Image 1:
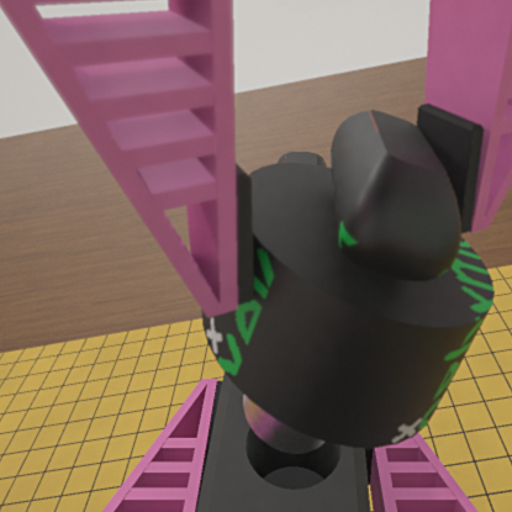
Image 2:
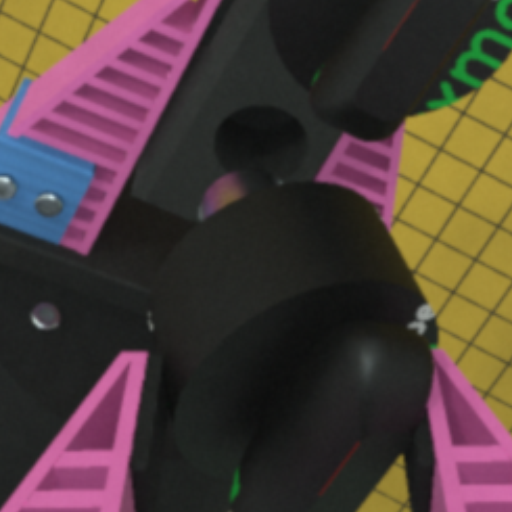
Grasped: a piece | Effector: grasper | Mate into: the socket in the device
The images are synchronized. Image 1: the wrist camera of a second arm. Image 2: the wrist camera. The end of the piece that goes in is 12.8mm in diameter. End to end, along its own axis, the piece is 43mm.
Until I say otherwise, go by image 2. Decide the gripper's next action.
Tilt the piece's tail end 18° left and 6° to the near side, pivoting on its tip. Shift the piece 2.5 mm right and 2.7 mm to the near side. Then slide it straight in.
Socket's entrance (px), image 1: [293, 442]
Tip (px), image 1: [285, 413]
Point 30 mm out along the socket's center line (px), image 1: [294, 275]
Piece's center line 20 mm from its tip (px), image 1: [335, 297]
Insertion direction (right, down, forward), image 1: [0.00, 0.94, 0.34]
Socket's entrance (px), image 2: [260, 145]
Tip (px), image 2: [241, 200]
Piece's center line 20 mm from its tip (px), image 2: [283, 312]
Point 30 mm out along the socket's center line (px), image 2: [256, 291]
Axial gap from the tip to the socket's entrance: 9.7 mm
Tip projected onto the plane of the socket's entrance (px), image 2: [243, 159]
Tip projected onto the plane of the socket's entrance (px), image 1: [285, 463]

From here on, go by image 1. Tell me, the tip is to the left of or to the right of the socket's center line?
Left

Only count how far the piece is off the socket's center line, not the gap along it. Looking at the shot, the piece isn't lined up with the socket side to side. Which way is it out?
Left

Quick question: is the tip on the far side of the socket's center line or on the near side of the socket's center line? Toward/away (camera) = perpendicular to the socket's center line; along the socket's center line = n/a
Near side

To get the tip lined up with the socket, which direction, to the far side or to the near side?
Far side
